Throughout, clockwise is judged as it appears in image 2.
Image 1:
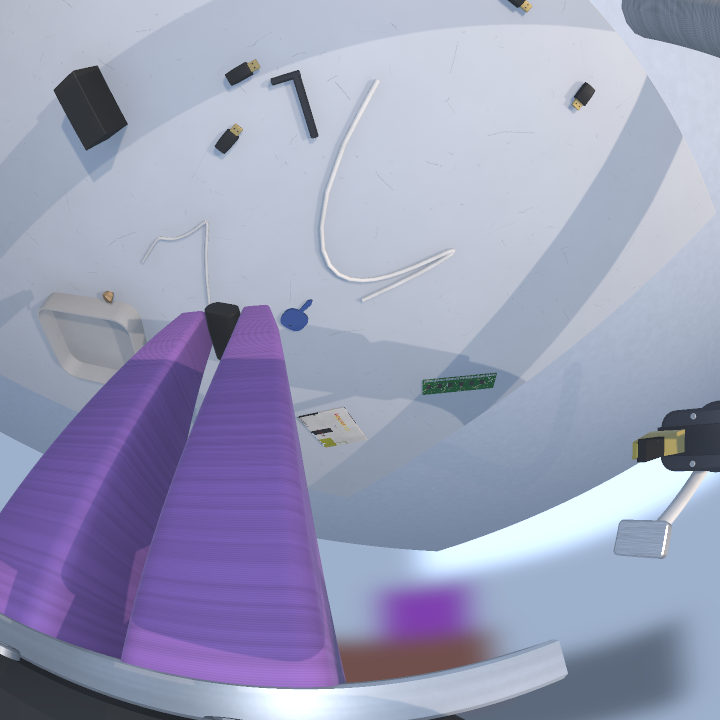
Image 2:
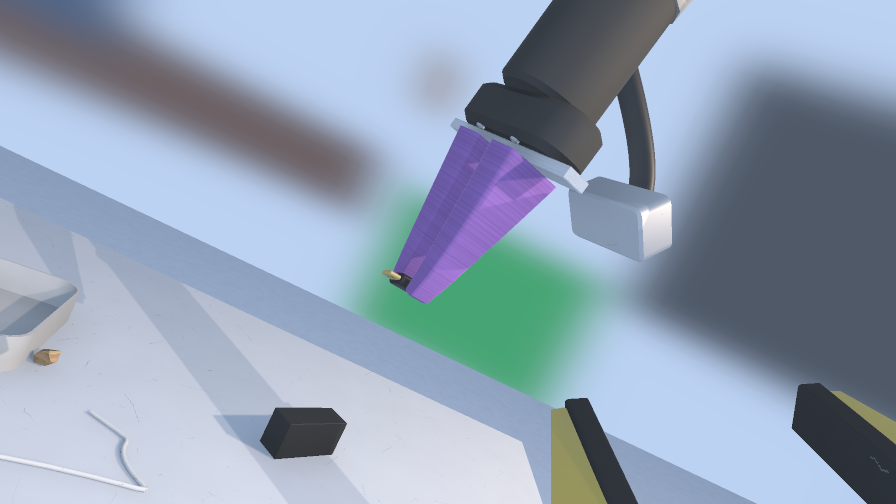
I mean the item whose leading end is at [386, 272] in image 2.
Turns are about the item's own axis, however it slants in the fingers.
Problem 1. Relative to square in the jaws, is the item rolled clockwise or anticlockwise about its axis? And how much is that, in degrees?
Anticlockwise, 25.7 degrees

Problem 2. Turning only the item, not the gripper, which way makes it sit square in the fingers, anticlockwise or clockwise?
Clockwise

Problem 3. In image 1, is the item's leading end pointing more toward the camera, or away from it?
Away
